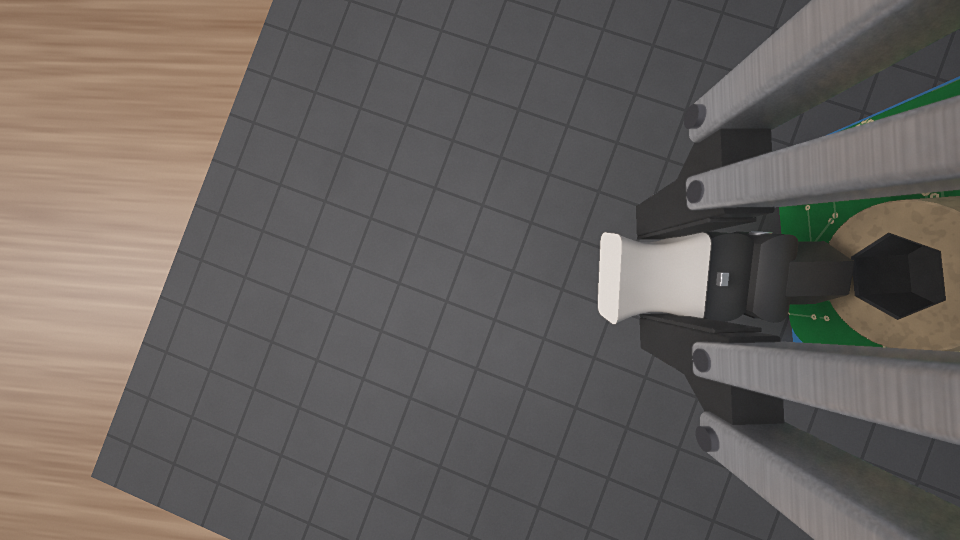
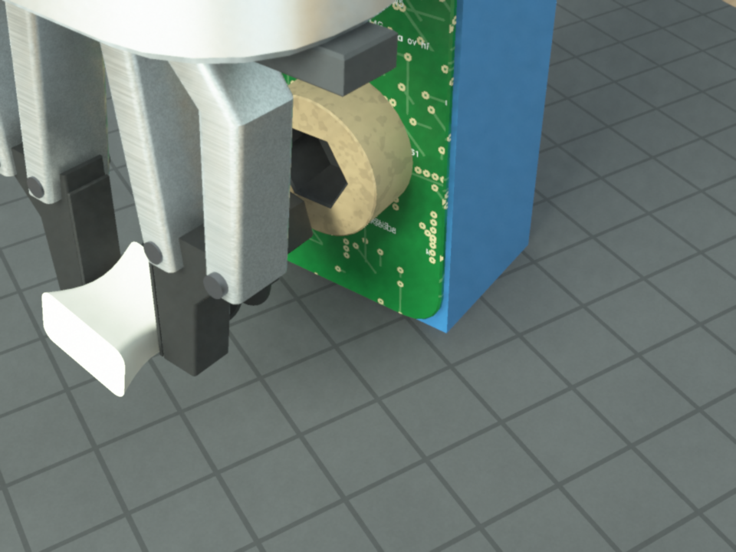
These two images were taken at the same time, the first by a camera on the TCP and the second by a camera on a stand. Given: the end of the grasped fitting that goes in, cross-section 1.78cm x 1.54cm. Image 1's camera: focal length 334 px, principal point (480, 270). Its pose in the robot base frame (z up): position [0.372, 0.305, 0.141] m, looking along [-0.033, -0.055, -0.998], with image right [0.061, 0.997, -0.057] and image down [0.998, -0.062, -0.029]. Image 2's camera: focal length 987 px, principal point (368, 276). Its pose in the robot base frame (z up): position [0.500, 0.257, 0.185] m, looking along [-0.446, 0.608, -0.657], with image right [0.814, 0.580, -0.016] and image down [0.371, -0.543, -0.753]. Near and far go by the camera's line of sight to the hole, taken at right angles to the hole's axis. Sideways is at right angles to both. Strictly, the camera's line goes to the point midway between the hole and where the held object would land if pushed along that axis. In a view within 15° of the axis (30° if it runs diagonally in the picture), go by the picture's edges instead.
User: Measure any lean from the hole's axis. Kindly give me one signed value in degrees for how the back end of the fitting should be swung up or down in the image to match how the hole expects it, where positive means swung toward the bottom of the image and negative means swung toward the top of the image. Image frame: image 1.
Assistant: +2°
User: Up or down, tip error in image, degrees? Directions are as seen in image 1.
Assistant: Down 2°
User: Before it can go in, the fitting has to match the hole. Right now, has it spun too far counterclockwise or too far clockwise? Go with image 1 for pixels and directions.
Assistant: clockwise
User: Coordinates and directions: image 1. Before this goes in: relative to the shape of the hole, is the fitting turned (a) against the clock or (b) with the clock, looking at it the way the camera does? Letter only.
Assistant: b
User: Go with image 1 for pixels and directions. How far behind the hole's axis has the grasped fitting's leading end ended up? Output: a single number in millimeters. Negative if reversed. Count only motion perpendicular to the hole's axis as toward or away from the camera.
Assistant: 9.1
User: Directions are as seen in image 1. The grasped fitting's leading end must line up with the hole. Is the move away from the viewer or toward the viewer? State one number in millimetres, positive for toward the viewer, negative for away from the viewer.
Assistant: 9.1
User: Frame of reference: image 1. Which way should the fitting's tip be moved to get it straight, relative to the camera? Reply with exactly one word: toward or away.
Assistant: toward
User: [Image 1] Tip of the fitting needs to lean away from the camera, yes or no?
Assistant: No
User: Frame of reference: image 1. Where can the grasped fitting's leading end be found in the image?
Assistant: (822, 273)
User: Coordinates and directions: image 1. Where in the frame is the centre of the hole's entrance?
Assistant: (893, 276)
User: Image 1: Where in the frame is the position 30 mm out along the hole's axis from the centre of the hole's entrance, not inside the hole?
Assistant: (767, 283)
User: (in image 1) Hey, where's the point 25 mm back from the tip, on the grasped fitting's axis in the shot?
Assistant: (734, 274)
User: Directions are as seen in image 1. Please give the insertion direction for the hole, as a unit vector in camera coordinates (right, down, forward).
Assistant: [1.00, -0.06, -0.05]
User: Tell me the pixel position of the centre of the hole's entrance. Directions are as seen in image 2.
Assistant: (310, 168)
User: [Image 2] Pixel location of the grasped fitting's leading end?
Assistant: (286, 215)
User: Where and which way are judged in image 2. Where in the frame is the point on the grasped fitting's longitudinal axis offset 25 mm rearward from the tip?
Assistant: (210, 263)
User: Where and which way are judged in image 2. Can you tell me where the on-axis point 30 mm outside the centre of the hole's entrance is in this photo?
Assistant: (224, 234)
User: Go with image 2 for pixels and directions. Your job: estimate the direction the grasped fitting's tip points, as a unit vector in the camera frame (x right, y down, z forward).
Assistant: [0.61, -0.46, 0.64]
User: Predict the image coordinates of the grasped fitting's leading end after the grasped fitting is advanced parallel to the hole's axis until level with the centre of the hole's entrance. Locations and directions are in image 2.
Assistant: (307, 198)
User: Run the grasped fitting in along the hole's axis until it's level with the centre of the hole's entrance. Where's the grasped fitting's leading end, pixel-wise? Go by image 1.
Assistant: (853, 271)
